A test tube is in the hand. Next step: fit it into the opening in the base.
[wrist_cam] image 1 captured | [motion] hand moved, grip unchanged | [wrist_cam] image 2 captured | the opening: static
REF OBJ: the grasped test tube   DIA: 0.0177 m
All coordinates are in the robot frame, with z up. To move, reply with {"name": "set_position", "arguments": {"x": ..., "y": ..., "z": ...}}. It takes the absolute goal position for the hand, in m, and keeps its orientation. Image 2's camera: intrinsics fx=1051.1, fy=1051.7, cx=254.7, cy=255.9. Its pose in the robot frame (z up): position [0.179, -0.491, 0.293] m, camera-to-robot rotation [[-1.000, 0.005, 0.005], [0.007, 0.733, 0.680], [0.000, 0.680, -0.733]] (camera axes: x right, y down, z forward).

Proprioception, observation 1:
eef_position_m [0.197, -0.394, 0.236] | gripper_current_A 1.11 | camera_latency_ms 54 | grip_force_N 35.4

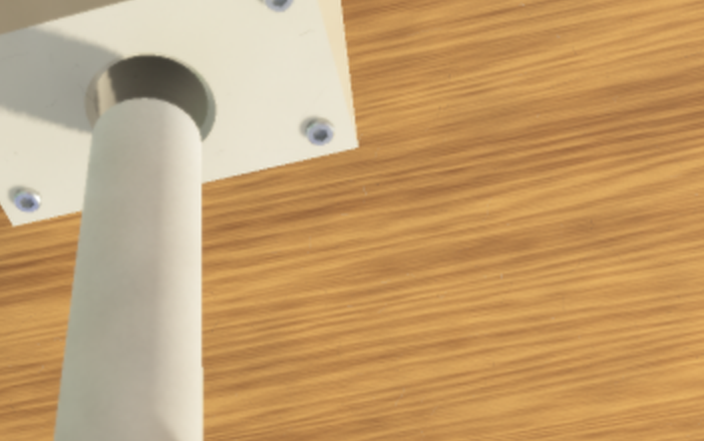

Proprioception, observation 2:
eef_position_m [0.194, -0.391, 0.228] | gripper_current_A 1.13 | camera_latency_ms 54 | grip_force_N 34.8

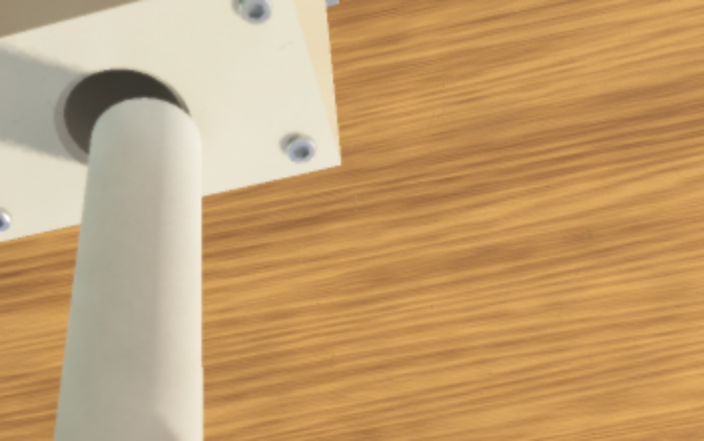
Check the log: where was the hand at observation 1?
[0.197, -0.394, 0.236]
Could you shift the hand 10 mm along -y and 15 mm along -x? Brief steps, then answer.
Now at [0.194, -0.391, 0.228]
Move by [-0.015, -0.010, 0.000]
x: 0.194 - 0.015 = 0.179
y: -0.391 - 0.010 = -0.401
z: 0.228 + 0.000 = 0.228
So: {"name": "set_position", "arguments": {"x": 0.179, "y": -0.401, "z": 0.228}}
